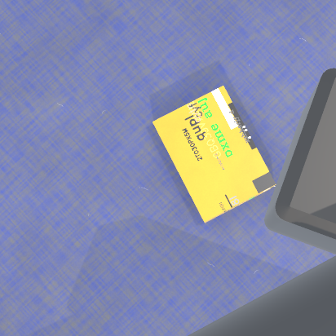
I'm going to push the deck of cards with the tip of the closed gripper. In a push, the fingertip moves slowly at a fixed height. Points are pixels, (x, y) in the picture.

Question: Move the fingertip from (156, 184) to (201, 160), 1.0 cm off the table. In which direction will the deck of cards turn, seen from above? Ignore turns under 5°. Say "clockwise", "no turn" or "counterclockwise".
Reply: no turn
